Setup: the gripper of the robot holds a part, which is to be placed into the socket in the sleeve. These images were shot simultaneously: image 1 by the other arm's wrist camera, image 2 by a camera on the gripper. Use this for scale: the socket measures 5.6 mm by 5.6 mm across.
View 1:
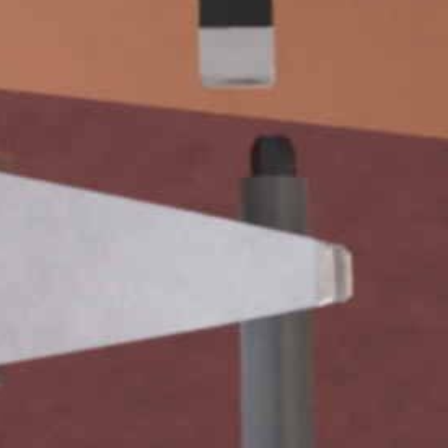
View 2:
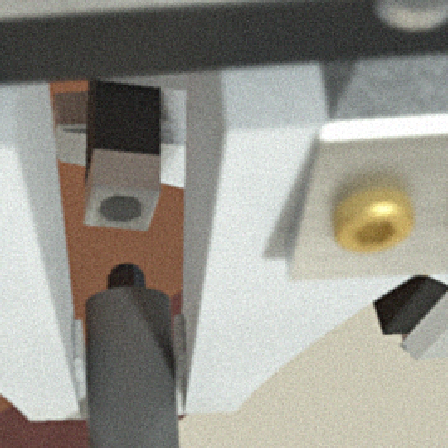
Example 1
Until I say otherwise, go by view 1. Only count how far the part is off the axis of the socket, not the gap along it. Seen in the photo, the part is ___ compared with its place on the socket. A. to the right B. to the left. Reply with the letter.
A
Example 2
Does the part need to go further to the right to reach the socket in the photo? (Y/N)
N
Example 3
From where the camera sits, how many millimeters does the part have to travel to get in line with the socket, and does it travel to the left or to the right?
3.9 mm, to the left
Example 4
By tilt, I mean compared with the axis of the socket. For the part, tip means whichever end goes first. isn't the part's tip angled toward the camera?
no
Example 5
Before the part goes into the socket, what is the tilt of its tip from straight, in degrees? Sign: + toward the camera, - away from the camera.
-3°
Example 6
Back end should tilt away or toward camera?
away
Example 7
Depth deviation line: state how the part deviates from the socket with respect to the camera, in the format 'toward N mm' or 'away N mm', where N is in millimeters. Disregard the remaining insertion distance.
toward 1.3 mm
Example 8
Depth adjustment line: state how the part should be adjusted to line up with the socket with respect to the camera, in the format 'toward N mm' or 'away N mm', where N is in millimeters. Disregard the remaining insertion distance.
away 1.3 mm
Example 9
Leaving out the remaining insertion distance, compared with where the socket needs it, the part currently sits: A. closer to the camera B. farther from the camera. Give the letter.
A
